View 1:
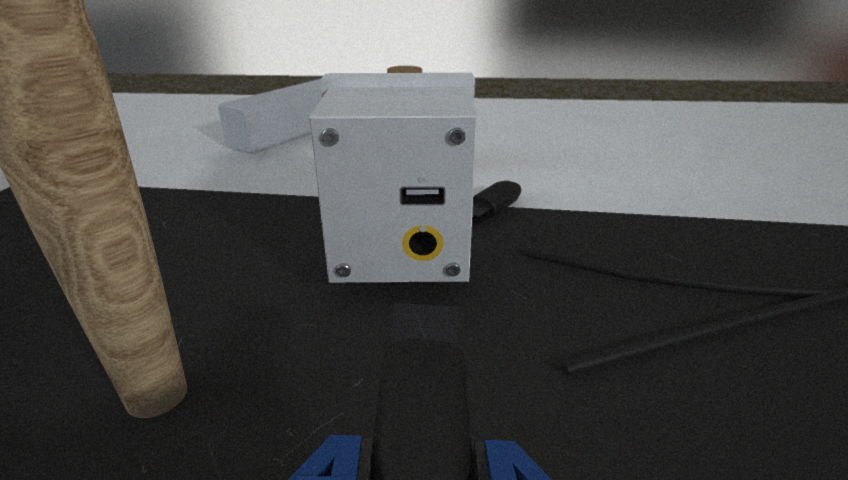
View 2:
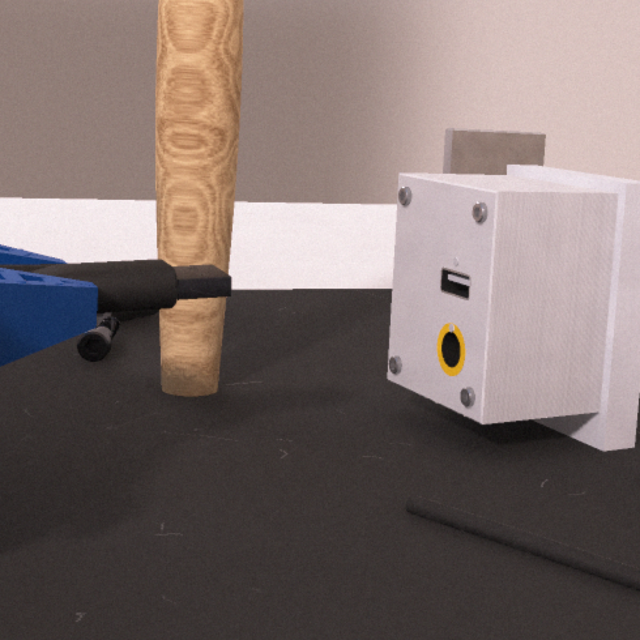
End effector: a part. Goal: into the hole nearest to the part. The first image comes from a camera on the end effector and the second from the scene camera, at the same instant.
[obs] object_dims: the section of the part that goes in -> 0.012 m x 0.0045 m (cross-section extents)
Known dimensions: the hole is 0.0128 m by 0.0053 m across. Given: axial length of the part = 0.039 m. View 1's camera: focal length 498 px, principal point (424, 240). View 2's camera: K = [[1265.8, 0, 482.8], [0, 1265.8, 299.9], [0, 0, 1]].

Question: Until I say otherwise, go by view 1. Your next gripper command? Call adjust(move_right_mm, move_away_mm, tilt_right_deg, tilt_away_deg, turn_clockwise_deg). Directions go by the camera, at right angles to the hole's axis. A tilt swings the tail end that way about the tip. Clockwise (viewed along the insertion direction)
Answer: adjust(-0.1, 2.5, 1, -2, -4)
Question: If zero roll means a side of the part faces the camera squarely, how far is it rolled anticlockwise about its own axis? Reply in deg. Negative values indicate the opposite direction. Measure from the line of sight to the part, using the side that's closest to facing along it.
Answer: -3
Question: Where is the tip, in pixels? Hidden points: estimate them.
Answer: (425, 313)
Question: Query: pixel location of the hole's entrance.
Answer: (422, 196)
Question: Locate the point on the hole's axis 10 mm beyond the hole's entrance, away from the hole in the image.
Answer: (422, 210)
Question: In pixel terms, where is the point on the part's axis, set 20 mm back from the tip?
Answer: (423, 394)
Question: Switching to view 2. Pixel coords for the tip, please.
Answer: (222, 280)
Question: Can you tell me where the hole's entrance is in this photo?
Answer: (455, 283)
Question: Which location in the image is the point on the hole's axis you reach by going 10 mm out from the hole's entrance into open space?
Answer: (419, 284)
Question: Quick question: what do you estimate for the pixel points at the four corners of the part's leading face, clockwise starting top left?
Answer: (213, 263), (232, 276), (232, 296), (212, 283)
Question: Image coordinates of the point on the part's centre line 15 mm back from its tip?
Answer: (154, 284)
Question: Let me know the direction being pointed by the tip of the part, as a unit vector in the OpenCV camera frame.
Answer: [0.85, -0.07, 0.52]
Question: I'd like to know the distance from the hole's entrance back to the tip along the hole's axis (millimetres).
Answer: 59.8
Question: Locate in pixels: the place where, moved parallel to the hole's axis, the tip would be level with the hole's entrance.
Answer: (456, 273)
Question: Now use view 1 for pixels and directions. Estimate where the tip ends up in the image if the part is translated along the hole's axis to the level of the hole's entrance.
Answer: (422, 188)
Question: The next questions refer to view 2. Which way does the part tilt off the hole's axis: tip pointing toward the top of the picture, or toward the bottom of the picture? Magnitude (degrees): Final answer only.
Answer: 2° up
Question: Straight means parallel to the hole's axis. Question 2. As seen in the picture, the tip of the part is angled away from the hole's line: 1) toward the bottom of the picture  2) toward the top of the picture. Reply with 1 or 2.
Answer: 2
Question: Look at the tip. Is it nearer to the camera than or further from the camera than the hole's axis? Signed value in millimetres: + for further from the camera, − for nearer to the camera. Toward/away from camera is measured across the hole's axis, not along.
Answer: -0.5
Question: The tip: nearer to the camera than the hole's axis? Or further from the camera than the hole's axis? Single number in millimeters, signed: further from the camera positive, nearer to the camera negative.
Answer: -0.5
